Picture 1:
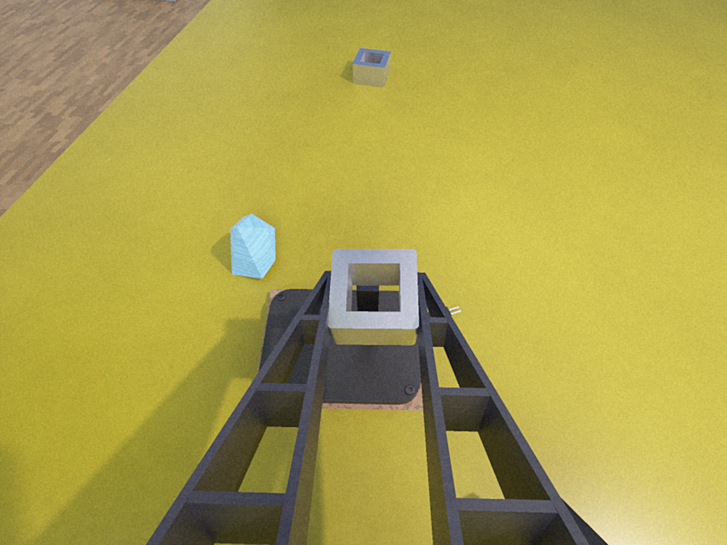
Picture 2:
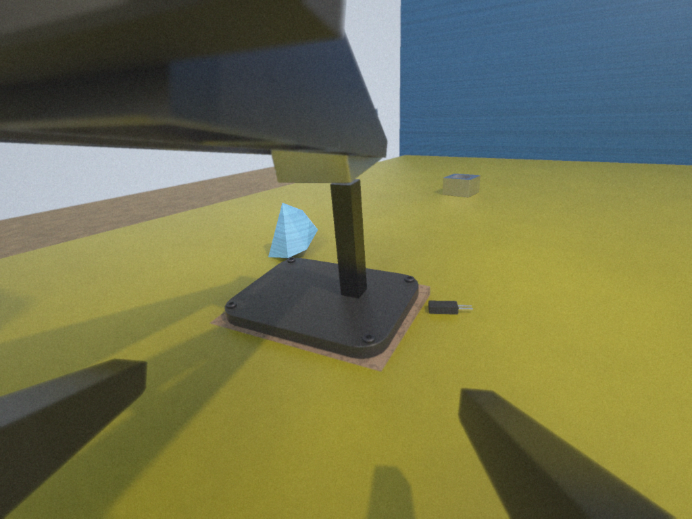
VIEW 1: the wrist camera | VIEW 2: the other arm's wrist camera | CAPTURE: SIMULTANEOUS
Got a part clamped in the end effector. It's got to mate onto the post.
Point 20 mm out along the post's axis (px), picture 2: (341, 128)

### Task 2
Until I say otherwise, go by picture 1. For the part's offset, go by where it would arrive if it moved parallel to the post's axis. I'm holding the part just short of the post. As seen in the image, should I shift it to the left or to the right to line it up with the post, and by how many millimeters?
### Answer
To the left, 2.8 mm
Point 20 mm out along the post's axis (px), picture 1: (367, 253)

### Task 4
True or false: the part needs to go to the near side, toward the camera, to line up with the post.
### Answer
False
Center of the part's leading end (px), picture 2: (331, 170)
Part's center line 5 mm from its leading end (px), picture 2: (329, 156)

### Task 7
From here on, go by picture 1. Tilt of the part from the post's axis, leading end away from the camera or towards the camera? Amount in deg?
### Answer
Away, 4 degrees

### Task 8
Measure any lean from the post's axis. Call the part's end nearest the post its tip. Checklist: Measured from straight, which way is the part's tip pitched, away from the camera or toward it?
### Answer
The tip is pitched 4° away from the camera.
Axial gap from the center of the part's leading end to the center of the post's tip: 8.2 mm
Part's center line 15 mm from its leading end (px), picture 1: (373, 289)
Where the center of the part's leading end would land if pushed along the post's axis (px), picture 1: (375, 316)
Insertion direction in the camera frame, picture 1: [0.00, 0.51, 0.86]
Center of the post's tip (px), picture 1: (367, 281)
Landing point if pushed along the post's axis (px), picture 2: (333, 193)
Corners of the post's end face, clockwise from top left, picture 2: (330, 184), (340, 178), (360, 179), (350, 185)
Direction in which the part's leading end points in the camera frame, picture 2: [0.14, 0.87, 0.47]
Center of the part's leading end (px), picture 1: (375, 307)
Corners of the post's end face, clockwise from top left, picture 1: (357, 271), (379, 271), (379, 291), (356, 290)
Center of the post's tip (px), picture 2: (345, 181)

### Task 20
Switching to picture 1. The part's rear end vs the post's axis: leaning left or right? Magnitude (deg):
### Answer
Left, 2 degrees

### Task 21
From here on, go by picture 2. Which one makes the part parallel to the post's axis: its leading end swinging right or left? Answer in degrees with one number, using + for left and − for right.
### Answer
4

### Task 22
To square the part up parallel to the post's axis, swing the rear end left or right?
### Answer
Right
